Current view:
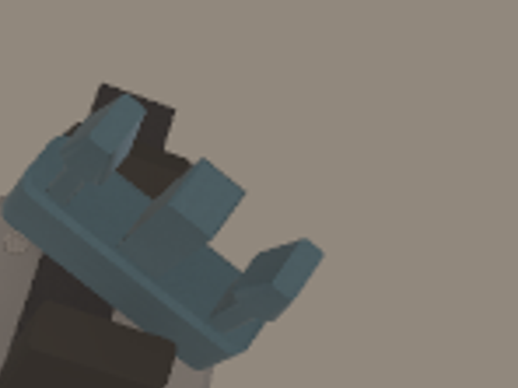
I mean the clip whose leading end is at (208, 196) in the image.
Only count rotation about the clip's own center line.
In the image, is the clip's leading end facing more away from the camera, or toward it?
Toward
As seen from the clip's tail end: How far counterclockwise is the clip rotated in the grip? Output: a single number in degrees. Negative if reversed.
+20
